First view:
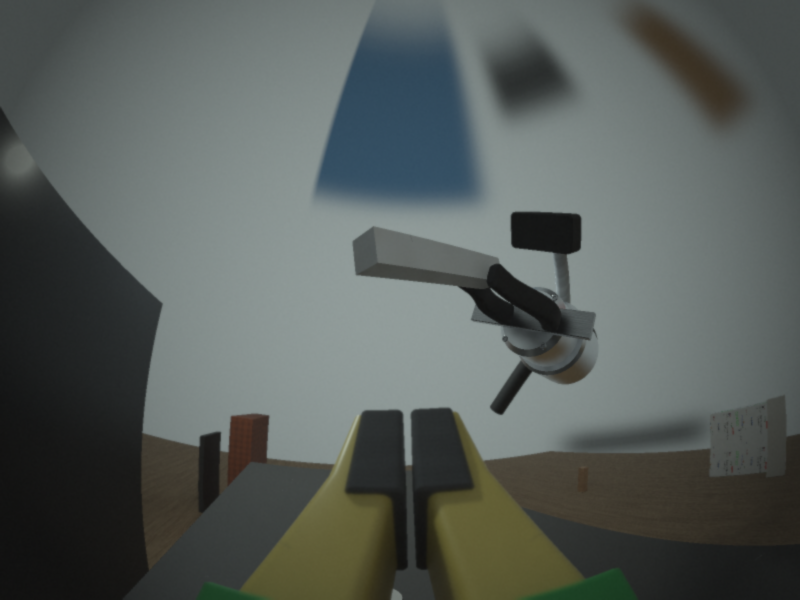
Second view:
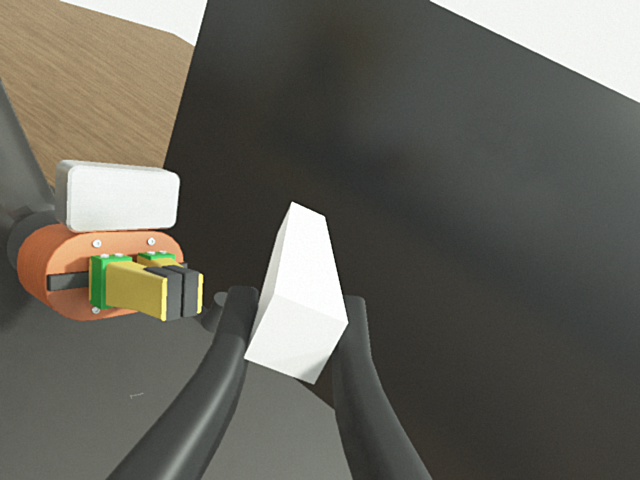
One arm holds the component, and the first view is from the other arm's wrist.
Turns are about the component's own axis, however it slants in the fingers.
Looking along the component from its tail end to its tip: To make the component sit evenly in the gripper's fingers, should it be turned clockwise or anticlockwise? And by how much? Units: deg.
Anticlockwise, 19 degrees
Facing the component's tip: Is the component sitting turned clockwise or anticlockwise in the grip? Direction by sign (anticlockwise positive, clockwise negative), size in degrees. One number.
19
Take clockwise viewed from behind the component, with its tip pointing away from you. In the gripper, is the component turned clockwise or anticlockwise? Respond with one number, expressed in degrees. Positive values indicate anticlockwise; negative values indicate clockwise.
-19
